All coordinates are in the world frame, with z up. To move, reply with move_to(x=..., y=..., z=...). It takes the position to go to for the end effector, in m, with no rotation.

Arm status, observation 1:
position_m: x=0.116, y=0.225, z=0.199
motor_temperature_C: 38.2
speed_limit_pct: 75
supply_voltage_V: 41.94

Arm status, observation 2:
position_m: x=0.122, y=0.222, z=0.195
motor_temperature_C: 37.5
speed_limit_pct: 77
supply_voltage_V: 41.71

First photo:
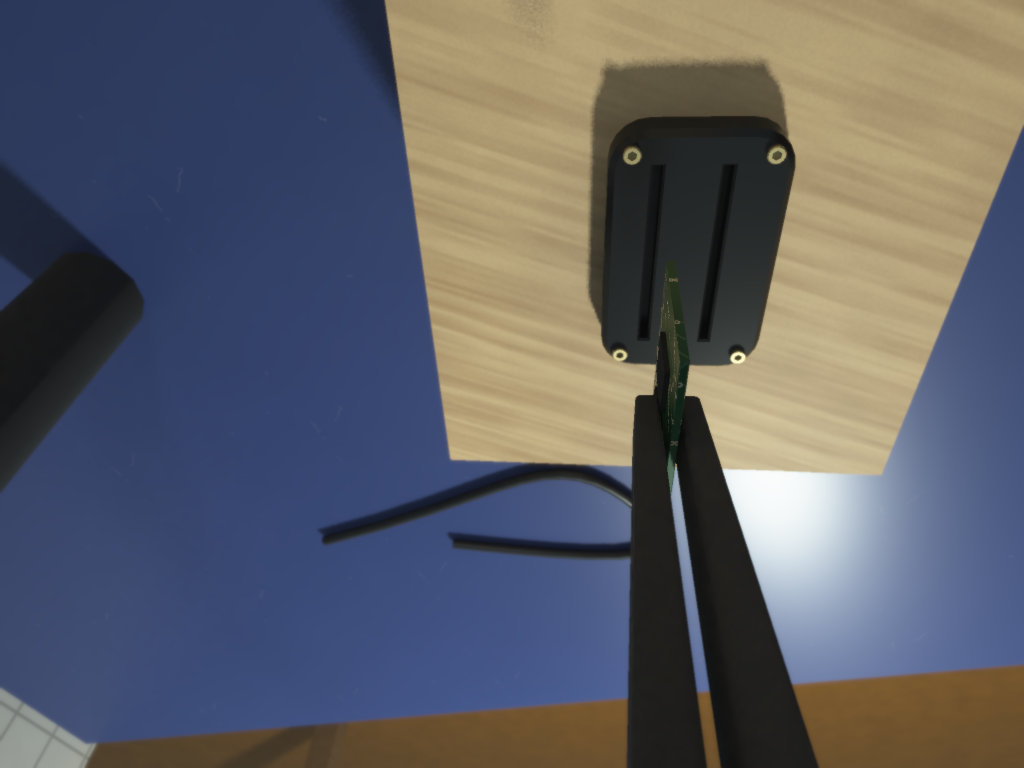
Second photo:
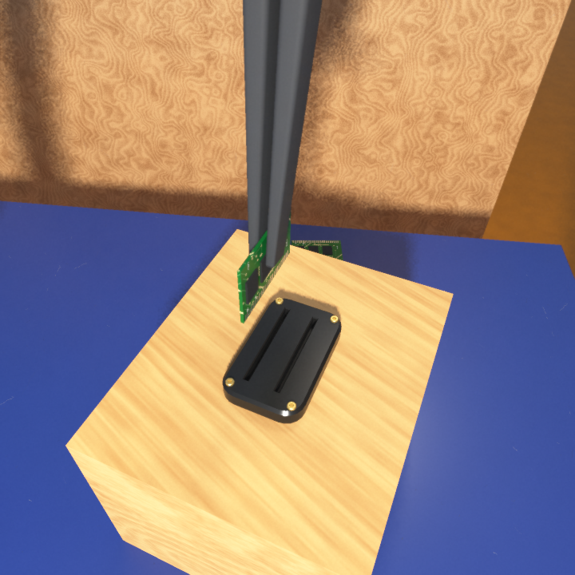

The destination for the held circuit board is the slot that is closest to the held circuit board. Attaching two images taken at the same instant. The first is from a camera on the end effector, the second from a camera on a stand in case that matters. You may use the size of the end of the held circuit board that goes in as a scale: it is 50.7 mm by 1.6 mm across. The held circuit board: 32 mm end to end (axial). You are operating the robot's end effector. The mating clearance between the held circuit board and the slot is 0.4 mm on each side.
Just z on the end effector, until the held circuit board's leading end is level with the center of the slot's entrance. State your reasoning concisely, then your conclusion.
Now at x=0.122, y=0.222, z=0.195
Move by x=0.000, y=0.000, z=-0.043
x: 0.122 + 0.000 = 0.122
y: 0.222 + 0.000 = 0.222
z: 0.195 - 0.043 = 0.152
Answer: move_to(x=0.122, y=0.222, z=0.152)
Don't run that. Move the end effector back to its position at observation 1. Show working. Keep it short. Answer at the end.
Now at x=0.122, y=0.222, z=0.195
Move by x=-0.006, y=0.003, z=0.004
x: 0.122 - 0.006 = 0.116
y: 0.222 + 0.003 = 0.225
z: 0.195 + 0.004 = 0.199
Answer: move_to(x=0.116, y=0.225, z=0.199)
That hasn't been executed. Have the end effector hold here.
move_to(x=0.122, y=0.222, z=0.195)
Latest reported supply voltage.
41.71 V
